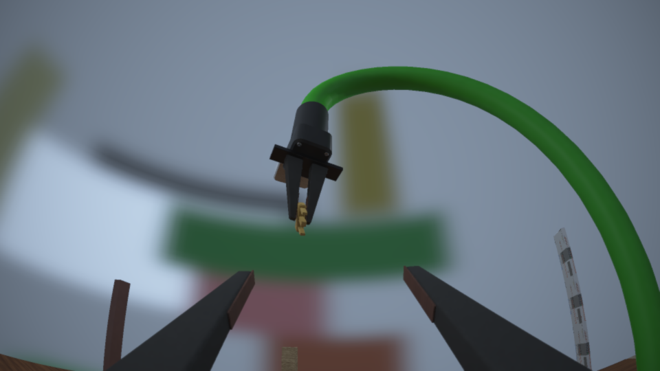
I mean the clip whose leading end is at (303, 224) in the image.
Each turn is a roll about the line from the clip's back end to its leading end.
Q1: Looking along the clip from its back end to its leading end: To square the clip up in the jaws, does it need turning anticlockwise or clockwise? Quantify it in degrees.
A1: anticlockwise, 12°

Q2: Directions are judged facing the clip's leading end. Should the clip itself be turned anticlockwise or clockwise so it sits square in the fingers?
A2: clockwise
